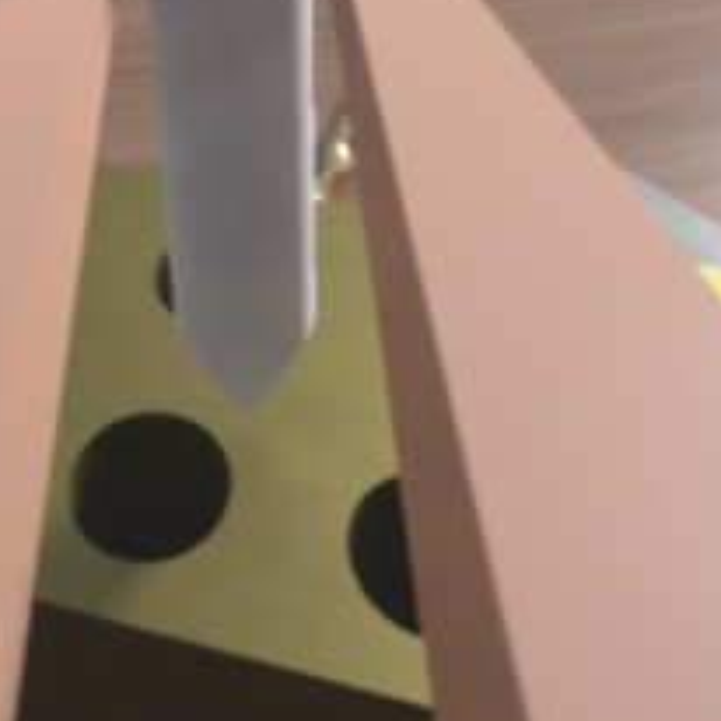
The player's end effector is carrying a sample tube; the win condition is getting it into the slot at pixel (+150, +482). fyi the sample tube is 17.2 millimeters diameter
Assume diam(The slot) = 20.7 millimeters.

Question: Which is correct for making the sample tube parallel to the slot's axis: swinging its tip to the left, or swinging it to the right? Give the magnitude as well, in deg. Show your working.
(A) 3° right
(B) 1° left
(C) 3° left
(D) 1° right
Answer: Tip at (249, 398)
50 mm back along its center line: (233, 82)
If it were straight, that would be at (253, 81)
The difference has a component of 20.1 px to the left
At about 9.09 px/mm, that's 20.1 / 9.09 = 2.2 mm
Its top leans asin(2.2 / 50) = 3° that way, so its tip points to the right
Answer: C

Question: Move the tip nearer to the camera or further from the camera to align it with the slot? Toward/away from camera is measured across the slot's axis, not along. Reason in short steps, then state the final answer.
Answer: Tip at (249, 398), slot at (150, 482)
Gap along the axis ≈ 5.4 mm
Pushed straight in, it lands at (248, 427)
Its miss has a component of 52.1 px further from the camera
Scale that way ≈ 7.01 px/mm
Offset = 52.1 / 7.01 = 7.4 mm
Answer: nearer

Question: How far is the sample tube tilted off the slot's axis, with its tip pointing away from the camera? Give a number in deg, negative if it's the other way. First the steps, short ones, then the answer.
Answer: Tip at (249, 398)
50 mm back along its center line: (233, 82)
If it were straight, that would be at (253, 81)
The difference has a component of 0.0 px nearer to the camera
At about 5.41 px/mm, that's 0.0 / 5.41 = 0.0 mm
Its top leans asin(0.0 / 50) = 0° that way
Answer: 0

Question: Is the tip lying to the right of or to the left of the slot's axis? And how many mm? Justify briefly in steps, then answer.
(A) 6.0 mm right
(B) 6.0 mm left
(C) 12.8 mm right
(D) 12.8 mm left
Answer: Tip at (249, 398), slot at (150, 482)
Gap along the axis ≈ 5.4 mm
Pushed straight in, it lands at (248, 427)
Its miss has a component of 99.2 px to the right
Scale that way ≈ 7.76 px/mm
Offset = 99.2 / 7.76 = 12.8 mm
Answer: C

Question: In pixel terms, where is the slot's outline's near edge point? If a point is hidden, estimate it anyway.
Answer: (147, 564)
